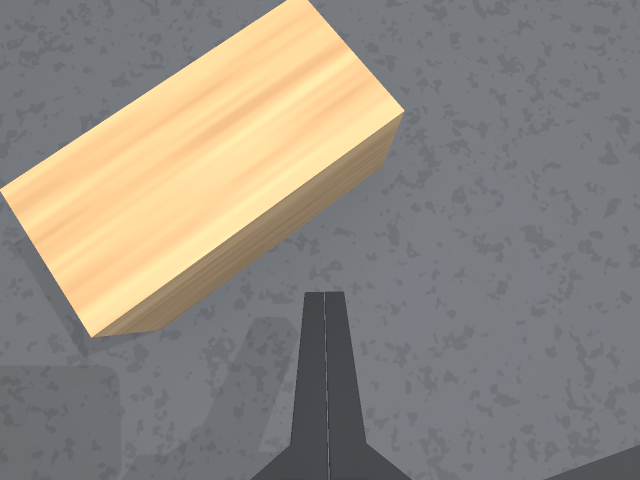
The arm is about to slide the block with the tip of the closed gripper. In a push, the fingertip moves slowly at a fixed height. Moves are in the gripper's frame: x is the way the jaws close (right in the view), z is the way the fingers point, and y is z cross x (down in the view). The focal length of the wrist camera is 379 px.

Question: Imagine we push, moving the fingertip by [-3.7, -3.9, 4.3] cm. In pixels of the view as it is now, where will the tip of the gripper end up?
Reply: [208, 131]

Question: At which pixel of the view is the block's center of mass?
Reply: [224, 176]

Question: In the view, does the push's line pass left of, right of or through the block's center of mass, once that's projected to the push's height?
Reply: Right of it

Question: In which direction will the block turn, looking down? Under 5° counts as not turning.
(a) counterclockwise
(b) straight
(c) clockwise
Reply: a

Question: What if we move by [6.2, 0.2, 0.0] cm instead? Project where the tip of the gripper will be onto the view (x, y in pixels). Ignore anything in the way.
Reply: [528, 305]

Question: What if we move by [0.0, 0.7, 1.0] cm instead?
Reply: [324, 298]
